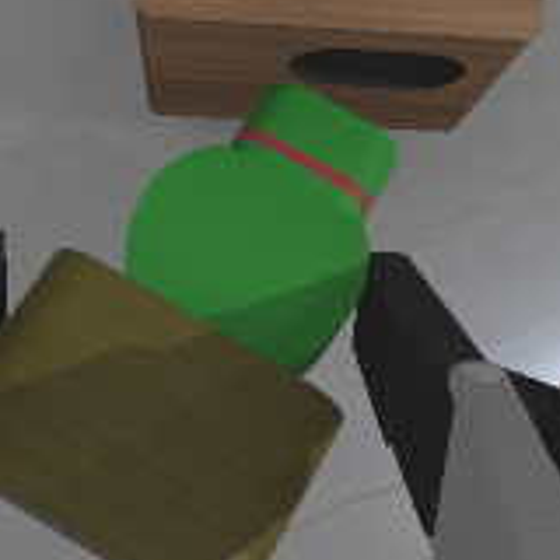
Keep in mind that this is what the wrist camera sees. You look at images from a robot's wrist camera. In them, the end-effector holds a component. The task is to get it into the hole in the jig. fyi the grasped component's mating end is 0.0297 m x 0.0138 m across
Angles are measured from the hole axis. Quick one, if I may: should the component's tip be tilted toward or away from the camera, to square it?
Toward

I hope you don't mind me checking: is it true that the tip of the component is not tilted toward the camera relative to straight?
Yes

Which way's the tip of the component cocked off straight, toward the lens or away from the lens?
Away

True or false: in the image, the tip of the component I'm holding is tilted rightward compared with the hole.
True

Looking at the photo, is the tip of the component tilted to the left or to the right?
To the right.

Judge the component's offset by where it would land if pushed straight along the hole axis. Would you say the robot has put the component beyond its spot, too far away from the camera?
Yes

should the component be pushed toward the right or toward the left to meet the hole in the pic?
toward the right
